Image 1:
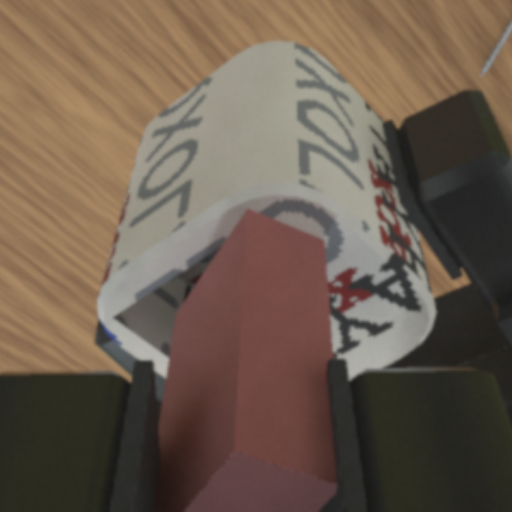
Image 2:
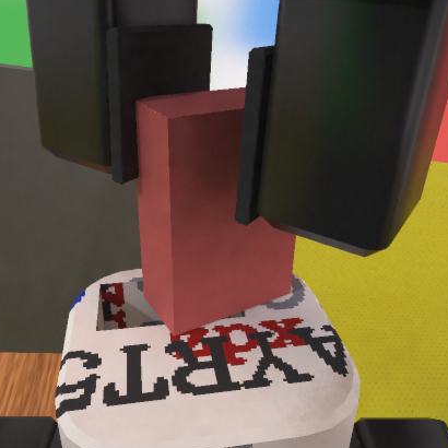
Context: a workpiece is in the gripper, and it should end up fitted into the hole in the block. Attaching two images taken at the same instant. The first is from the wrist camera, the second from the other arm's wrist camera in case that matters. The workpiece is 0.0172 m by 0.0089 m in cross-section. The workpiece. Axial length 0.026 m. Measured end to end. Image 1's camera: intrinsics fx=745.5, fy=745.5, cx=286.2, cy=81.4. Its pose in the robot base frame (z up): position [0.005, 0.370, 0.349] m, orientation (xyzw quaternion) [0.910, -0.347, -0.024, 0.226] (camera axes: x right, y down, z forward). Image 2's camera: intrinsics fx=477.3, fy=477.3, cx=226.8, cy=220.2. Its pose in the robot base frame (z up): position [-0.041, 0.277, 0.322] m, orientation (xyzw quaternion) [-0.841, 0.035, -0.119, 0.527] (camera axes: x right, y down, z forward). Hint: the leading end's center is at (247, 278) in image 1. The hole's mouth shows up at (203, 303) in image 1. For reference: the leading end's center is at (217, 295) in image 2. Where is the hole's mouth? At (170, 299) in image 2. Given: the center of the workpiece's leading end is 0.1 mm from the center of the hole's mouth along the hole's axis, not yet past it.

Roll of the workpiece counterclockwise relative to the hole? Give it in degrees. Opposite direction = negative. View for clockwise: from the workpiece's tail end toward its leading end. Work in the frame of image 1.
+21
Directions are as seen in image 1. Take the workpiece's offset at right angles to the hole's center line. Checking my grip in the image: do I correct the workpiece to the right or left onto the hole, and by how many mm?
Left, 4.5 mm
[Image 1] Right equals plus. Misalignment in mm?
4.5 mm
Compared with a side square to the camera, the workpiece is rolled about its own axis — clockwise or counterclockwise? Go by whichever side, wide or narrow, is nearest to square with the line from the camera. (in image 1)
Clockwise
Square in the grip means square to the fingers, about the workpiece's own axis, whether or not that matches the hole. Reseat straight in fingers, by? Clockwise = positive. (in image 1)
-26°
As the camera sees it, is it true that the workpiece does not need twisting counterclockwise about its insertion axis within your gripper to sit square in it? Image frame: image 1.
No
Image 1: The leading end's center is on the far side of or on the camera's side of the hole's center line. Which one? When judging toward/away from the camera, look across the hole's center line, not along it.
Camera's side
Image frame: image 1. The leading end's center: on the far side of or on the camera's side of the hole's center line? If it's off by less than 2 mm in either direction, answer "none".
Camera's side
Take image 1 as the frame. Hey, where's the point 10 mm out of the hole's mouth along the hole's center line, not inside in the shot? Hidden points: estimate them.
(194, 382)
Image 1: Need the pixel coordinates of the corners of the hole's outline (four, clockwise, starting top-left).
(112, 317), (235, 237), (296, 289), (174, 362)
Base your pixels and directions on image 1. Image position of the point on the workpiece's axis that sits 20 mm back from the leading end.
(238, 456)
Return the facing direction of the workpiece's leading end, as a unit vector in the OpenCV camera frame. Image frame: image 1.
[-0.01, -0.51, 0.86]
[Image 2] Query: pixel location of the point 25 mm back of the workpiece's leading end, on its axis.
(222, 106)
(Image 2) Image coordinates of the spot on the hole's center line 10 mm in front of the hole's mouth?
(167, 232)
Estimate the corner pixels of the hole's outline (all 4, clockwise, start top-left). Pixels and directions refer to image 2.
(100, 284), (231, 273), (246, 316), (96, 331)
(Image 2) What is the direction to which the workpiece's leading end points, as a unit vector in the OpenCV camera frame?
[-0.03, 0.89, 0.45]
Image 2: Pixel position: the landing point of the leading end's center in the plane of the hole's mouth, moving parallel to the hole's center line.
(217, 296)
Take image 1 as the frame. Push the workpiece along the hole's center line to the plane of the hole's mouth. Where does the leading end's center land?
(247, 277)
